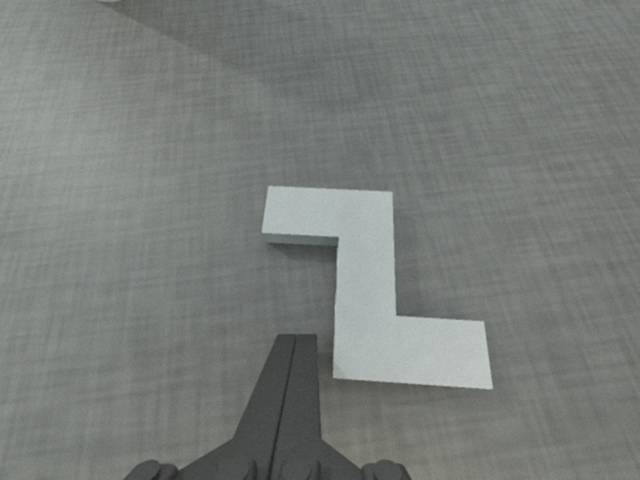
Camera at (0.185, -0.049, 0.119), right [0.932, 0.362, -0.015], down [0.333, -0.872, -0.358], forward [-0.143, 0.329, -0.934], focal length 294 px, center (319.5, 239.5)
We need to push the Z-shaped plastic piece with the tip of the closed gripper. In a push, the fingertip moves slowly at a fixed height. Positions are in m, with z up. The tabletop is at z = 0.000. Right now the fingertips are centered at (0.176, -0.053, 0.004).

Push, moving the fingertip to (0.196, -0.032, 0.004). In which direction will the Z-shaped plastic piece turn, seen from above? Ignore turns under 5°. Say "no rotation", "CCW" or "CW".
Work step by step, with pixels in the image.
The push goes from (297, 353) to (369, 319).
In the image, it goes mostly right.
The center of mass is at (364, 277).
The push's line passes below the center of mass.
Pushing right, below the center of mass, turns it counterclockwise.
Answer: CCW

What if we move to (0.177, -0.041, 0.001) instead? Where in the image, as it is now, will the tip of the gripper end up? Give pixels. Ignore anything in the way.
(312, 322)
